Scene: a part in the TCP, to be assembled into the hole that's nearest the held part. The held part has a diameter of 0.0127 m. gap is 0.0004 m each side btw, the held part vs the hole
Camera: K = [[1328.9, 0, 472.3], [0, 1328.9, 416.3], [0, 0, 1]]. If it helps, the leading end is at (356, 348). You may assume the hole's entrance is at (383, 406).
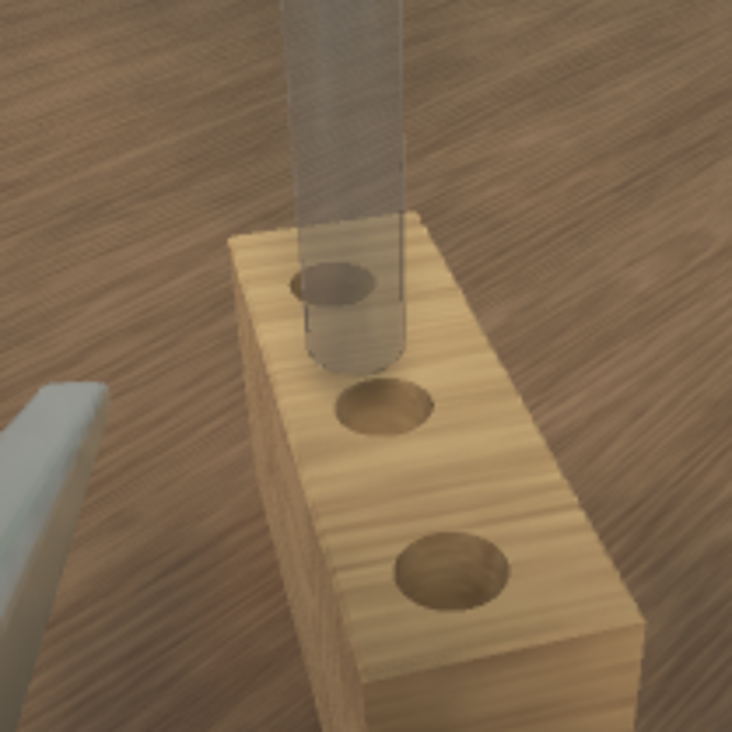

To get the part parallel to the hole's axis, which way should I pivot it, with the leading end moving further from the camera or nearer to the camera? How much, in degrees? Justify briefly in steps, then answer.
If it were straight, the part would be seen about 57° from end-on
It's seen about 51° from end-on
Its tail end leans 57 - 51 = 6° nearer to the camera, so its leading end points further from the camera
=> Nearer, 6°
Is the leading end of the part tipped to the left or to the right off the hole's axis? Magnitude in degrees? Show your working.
Leading end at (356, 348)
30 mm back along its center line: (347, 140)
If it were straight, that would be at (343, 129)
The difference has a component of 3.4 px to the right
At about 8.83 px/mm, that's 3.4 / 8.83 = 0.4 mm
Its tail end leans asin(0.4 / 30) = 1° that way, so its leading end points to the left
=> Left, 1°
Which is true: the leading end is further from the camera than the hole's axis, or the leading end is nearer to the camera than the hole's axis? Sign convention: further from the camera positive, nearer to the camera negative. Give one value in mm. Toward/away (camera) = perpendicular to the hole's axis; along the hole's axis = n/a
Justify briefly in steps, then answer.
Leading end at (356, 348), hole at (383, 406)
Gap along the axis ≈ 11.7 mm
Pushed straight in, it lands at (360, 421)
Its miss has a component of 13.7 px nearer to the camera
Scale that way ≈ 4.41 px/mm
Offset = 13.7 / 4.41 = 3.1 mm
=> -3.1
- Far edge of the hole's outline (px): (382, 378)
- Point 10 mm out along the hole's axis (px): (381, 344)
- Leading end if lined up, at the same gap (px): (380, 333)
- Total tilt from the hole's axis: 5°
